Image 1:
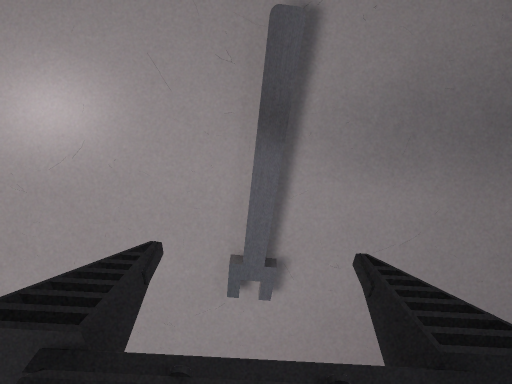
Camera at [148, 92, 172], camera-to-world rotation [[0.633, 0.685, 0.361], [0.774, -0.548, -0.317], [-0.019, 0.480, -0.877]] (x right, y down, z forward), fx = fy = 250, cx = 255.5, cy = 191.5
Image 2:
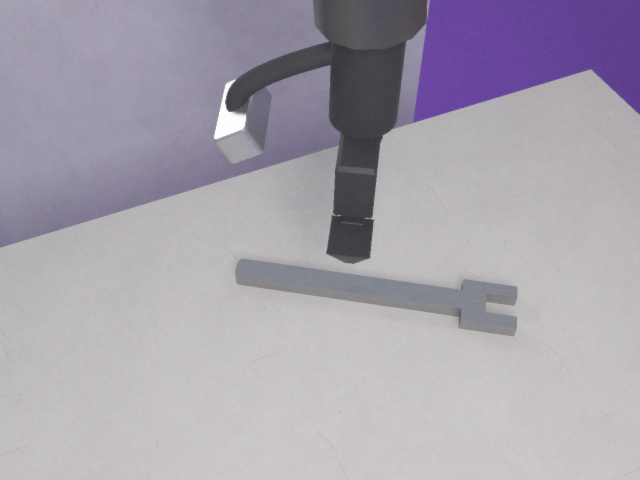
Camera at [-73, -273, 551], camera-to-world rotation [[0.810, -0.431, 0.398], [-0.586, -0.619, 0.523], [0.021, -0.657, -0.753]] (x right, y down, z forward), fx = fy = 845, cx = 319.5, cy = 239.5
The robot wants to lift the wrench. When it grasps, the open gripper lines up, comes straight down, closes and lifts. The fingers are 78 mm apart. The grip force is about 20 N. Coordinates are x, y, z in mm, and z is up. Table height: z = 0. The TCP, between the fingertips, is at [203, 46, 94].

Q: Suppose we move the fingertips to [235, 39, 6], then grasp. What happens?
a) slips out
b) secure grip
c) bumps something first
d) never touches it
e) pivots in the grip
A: b
